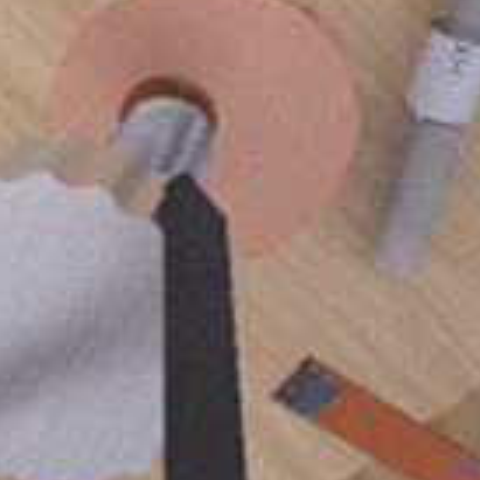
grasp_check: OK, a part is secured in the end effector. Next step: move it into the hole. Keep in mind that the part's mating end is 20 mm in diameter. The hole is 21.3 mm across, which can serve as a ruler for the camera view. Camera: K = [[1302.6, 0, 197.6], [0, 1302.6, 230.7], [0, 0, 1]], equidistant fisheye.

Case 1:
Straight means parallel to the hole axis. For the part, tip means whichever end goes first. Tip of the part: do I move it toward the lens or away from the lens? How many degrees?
Toward the lens, 10°
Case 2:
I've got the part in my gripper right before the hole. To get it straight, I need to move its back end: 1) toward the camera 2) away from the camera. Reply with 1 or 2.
2
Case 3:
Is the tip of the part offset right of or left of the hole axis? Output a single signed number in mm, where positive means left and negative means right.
0.1
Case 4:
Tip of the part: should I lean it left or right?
Left.
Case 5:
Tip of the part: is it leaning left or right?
Right.
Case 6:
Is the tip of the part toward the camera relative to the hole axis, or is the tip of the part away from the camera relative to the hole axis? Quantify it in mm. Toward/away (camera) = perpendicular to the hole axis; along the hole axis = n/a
toward, 0.2 mm
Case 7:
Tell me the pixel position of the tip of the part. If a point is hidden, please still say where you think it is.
(166, 141)
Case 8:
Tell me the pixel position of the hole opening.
(167, 120)
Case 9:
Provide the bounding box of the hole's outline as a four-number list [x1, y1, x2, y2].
[118, 75, 217, 164]
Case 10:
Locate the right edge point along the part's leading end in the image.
(209, 145)
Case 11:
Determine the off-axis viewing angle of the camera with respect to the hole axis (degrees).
25 degrees
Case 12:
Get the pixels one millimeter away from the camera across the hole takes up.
4.2
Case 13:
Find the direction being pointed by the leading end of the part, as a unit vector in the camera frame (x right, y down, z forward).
[0.15, -0.33, 0.93]
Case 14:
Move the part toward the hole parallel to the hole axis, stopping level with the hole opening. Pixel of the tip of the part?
(167, 119)
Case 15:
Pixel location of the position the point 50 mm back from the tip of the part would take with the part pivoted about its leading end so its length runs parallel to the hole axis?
(162, 266)
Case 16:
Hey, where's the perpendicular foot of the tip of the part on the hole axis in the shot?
(166, 142)
